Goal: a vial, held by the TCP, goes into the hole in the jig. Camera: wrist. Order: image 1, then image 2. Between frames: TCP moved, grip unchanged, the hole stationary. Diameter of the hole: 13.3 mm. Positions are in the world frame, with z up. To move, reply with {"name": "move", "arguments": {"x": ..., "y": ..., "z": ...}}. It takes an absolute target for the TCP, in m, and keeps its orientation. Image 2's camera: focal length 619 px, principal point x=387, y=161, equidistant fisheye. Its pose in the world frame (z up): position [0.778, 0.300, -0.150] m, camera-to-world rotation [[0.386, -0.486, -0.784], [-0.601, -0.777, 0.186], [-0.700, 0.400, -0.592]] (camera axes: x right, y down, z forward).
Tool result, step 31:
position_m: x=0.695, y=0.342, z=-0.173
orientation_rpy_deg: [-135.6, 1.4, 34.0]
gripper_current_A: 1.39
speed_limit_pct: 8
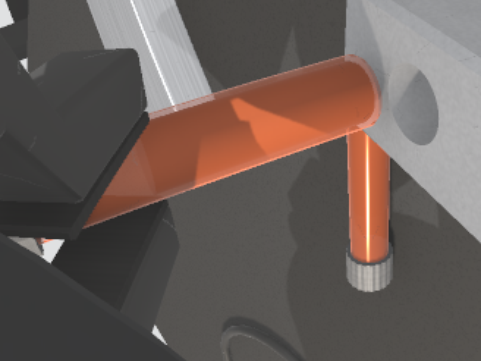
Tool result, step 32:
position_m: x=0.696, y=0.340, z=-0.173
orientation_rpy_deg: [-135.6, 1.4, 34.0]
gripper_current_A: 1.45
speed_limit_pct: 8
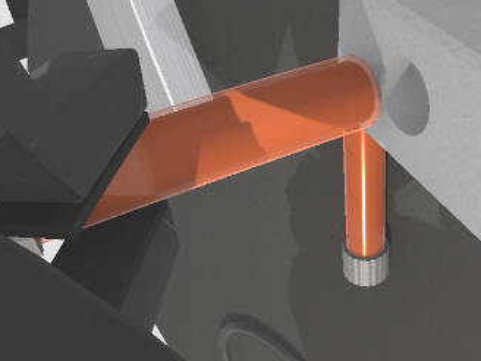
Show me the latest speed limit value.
8%
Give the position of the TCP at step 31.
x=0.695, y=0.342, z=-0.173
